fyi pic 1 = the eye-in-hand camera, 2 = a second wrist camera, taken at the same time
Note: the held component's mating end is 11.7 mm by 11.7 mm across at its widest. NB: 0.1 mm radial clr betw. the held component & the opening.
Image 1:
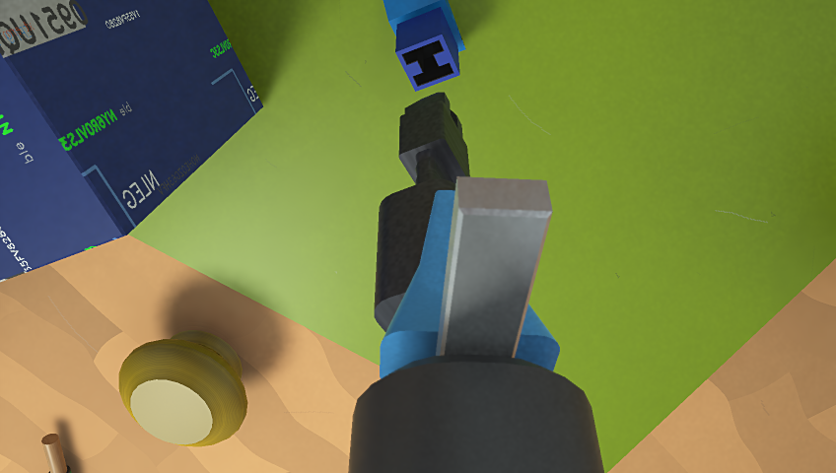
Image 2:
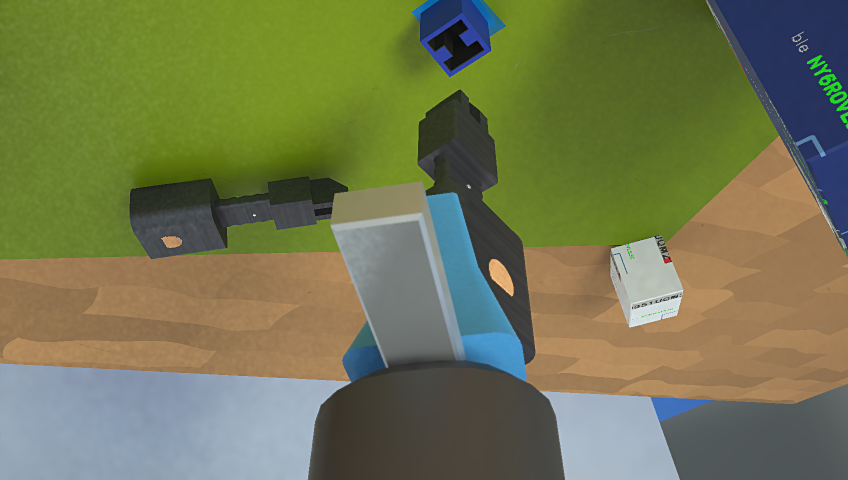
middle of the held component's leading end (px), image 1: [432, 102]
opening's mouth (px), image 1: [428, 63]
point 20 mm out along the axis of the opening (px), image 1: [428, 101]
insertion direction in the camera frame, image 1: [0.01, -0.71, 0.70]
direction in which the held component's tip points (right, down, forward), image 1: [0.00, -0.71, 0.70]
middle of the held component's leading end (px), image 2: [456, 100]
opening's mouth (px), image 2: [455, 46]
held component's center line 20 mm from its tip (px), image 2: [457, 146]
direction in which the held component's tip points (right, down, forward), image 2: [0.02, -0.72, 0.70]
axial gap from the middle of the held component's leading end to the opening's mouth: 24.1 mm
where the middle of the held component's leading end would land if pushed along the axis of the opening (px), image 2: [453, 54]
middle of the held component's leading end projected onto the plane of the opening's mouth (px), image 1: [432, 56]
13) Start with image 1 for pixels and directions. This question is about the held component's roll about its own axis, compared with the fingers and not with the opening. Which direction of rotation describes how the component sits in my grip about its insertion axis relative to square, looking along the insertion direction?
Counterclockwise
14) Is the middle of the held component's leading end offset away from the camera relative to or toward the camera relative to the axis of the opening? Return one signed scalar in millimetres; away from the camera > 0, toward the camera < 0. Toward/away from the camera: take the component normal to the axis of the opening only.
-2.5
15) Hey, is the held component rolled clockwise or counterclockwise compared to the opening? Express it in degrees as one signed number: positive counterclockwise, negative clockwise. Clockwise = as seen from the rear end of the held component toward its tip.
2
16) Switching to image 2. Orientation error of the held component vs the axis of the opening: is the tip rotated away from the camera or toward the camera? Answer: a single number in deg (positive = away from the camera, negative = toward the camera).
0
